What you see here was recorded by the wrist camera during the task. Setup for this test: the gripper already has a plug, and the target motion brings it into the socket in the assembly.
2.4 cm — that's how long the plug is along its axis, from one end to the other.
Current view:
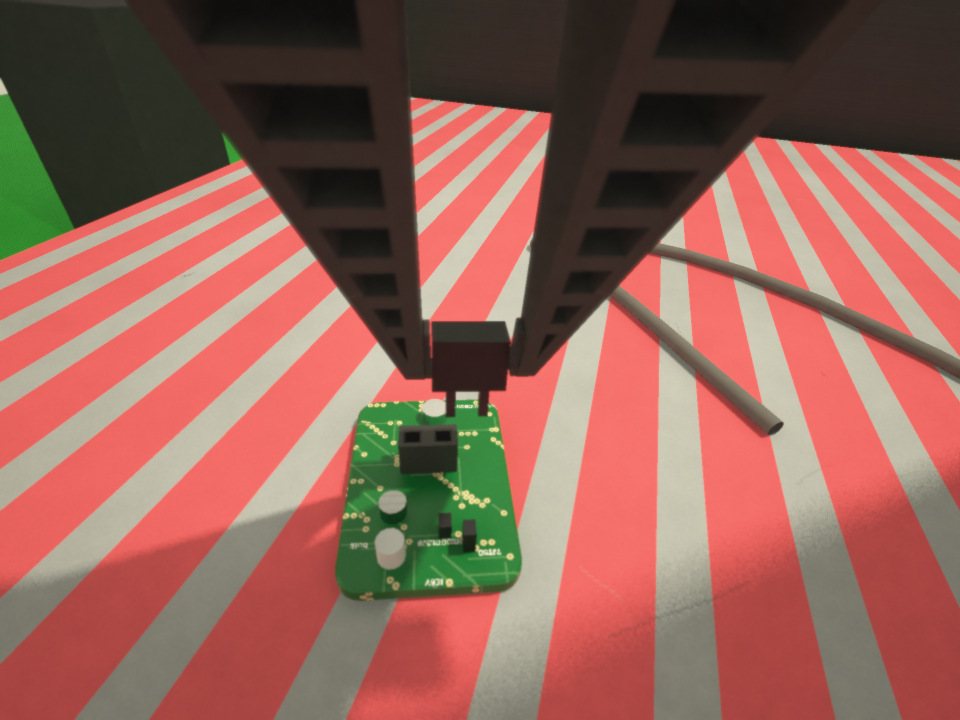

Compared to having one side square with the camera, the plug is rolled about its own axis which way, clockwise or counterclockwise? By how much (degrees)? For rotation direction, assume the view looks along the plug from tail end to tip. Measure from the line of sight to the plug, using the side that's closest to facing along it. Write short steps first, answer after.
Across its tip, its midline runs from x=445, y=414 to x=487, y=413
Square to the camera, that would run from x=445, y=412 to x=487, y=414
So it's rolled about 5° counterclockwise
Answer: counterclockwise, 5 degrees
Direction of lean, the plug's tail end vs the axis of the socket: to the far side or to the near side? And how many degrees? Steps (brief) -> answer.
If it were straight, the plug would be seen about 45° from end-on
It's seen about 51° from end-on
Its tail end leans 51 - 45 = 6° to the far side, so its tip points to the near side
Answer: far side, 6 degrees
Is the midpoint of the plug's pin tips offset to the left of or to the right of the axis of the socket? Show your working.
Tip at x=466, y=413, socket at x=428, y=435
Gap along the axis ≈ 10.1 mm
Pushed straight in, it lands at x=465, y=441
Its miss has a component of 37.2 px right
Scale that way ≈ 3.84 px/mm
Offset = 37.2 / 3.84 = 9.7 mm
Answer: right
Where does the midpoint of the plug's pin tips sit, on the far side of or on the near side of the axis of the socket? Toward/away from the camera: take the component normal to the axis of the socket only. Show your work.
Tip at x=466, y=413, socket at x=428, y=435
Gap along the axis ≈ 10.1 mm
Pushed straight in, it lands at x=465, y=441
Its miss has a component of 6.6 px to the near side
Scale that way ≈ 2.86 px/mm
Offset = 6.6 / 2.86 = 2.3 mm
Answer: near side
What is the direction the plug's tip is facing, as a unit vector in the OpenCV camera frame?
[-0.05, 0.84, 0.55]
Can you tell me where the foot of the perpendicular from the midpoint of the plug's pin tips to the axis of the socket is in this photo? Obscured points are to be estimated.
x=427, y=407
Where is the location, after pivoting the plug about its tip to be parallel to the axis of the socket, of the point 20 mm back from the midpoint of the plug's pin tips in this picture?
x=469, y=349
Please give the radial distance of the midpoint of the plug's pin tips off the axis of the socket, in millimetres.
9.9 mm
